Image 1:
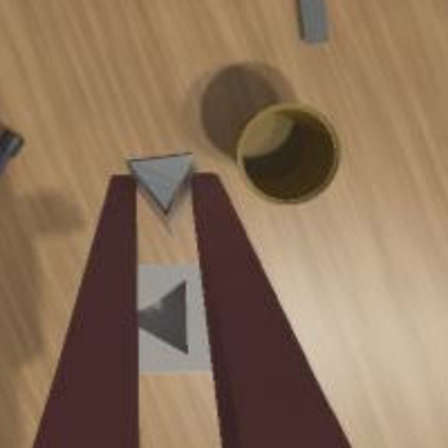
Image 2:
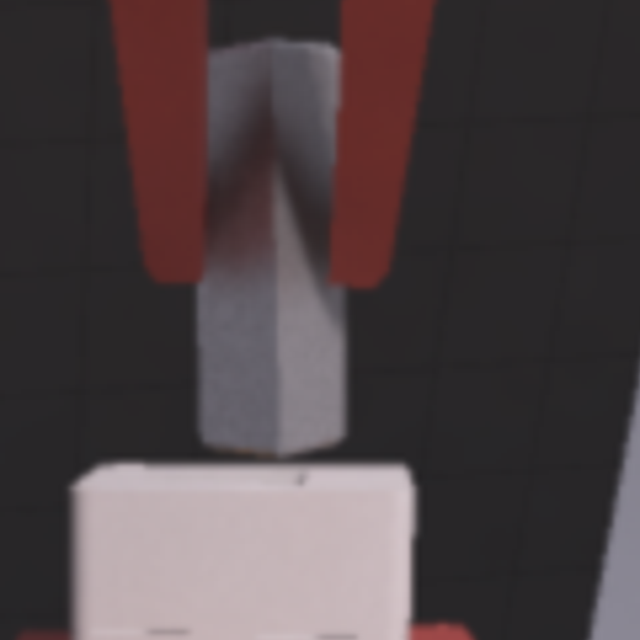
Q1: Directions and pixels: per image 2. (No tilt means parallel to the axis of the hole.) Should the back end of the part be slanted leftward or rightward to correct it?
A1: It should be slanted rightward.
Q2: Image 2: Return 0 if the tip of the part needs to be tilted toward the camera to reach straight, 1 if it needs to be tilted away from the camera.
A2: 0
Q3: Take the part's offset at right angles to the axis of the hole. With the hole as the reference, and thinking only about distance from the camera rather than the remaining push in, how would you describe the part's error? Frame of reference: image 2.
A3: Further from the camera than the target
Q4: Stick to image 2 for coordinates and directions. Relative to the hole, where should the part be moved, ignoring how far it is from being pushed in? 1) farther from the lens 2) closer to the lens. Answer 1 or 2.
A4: 2
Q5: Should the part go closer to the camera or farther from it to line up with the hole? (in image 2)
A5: Closer
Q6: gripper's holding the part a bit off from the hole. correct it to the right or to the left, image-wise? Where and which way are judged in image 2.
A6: to the left
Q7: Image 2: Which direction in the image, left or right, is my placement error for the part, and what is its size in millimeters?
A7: Right, 2.0 mm
